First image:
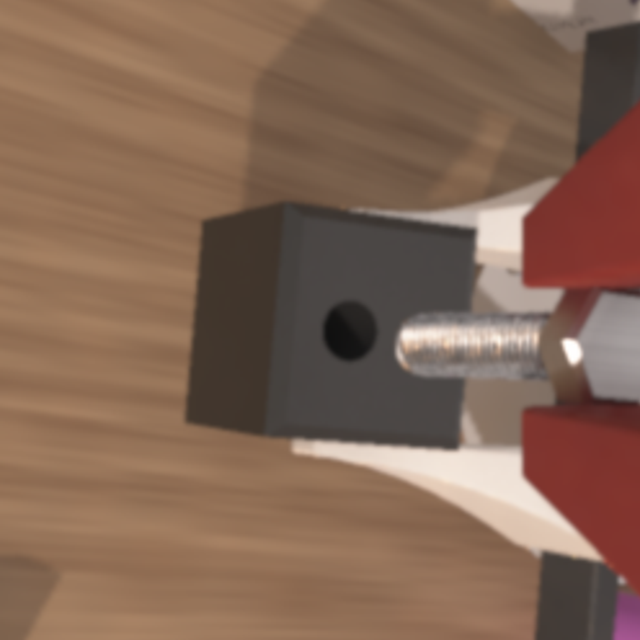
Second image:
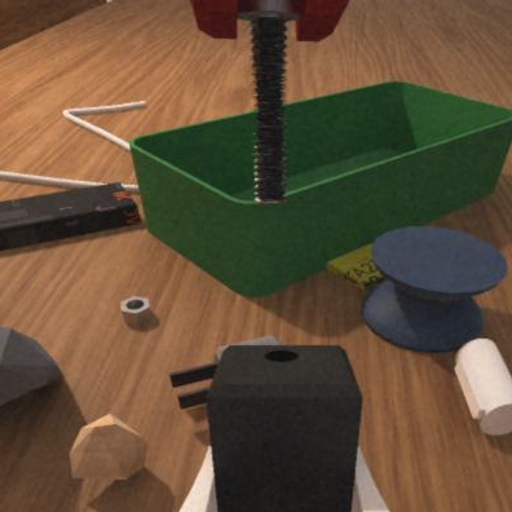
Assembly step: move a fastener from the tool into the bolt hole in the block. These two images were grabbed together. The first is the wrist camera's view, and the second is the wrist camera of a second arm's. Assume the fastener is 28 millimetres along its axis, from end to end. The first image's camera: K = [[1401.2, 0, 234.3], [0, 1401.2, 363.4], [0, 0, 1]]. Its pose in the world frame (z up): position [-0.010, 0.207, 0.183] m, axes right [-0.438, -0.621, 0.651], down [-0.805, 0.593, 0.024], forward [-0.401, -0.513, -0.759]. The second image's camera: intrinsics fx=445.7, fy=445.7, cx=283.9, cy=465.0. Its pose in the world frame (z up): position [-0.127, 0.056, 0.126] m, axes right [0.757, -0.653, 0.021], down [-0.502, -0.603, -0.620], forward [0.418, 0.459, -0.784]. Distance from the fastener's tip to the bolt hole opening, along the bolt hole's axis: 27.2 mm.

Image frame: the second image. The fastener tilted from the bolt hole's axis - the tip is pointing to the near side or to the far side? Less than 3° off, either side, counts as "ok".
Far side

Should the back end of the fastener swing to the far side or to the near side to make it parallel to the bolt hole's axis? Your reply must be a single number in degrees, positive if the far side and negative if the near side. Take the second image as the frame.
+6

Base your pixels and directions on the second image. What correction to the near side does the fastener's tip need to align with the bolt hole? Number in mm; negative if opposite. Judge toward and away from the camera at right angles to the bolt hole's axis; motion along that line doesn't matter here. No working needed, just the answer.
+6

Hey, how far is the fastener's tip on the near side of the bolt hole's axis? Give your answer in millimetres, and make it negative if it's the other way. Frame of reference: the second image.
-6
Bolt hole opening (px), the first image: [350, 331]
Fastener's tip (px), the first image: [420, 344]
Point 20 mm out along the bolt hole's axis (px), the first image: [434, 330]
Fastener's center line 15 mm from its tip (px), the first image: [517, 345]
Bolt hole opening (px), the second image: [281, 355]
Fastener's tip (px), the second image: [270, 201]
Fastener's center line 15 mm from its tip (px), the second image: [269, 95]
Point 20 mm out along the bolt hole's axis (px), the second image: [281, 248]
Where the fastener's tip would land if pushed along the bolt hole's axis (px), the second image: [272, 347]
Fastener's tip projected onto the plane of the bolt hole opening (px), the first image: [305, 343]

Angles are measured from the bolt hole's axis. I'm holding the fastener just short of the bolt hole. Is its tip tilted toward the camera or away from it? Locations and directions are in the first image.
Toward the camera.

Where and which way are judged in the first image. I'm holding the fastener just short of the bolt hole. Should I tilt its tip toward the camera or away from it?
Away from the camera.
